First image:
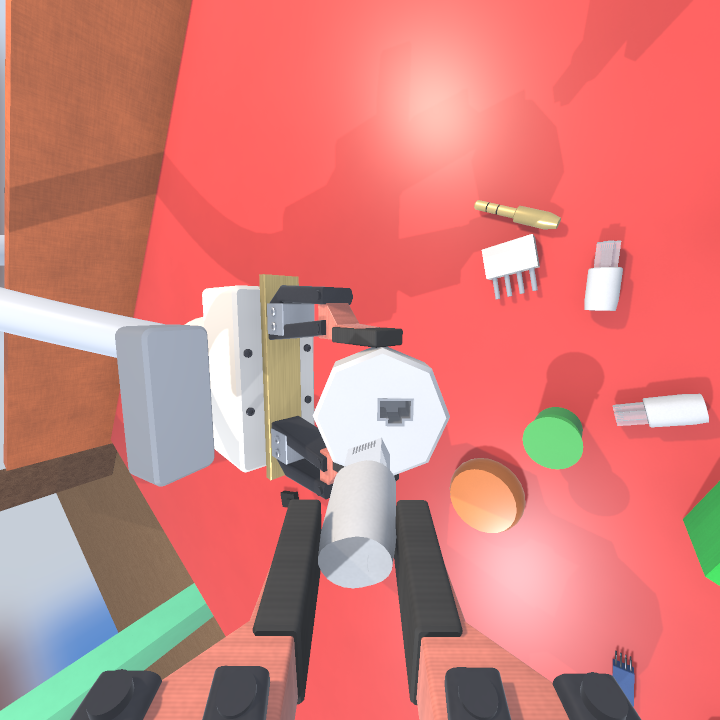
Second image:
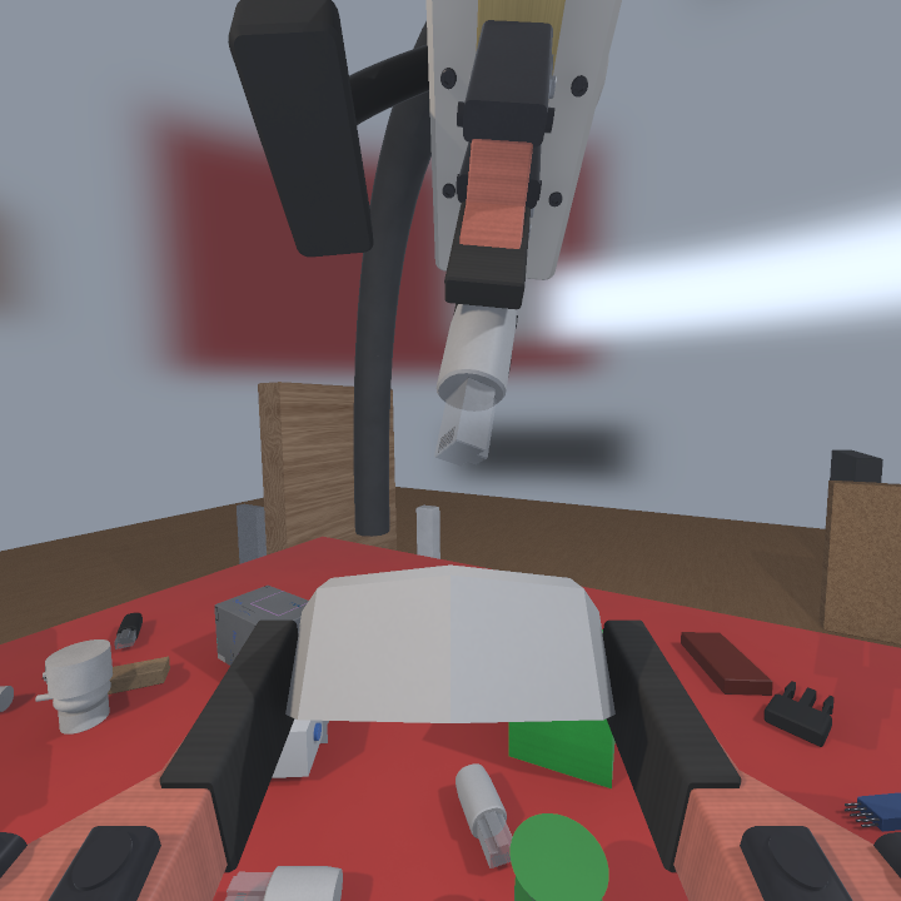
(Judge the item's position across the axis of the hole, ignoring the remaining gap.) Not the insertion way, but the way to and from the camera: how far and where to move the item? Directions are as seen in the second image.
11.1 mm farther from the camera
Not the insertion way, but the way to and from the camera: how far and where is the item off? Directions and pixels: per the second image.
11.1 mm too close to the camera
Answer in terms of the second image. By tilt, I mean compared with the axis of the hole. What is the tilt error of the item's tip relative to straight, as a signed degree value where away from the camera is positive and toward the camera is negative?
+6°
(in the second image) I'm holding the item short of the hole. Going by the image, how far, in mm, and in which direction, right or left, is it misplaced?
4.9 mm, right
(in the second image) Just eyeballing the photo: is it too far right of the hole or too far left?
It's too far right.
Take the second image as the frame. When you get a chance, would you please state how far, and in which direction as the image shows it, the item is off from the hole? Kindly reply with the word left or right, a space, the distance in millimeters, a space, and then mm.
right 4.9 mm
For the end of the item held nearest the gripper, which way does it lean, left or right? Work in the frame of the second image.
right
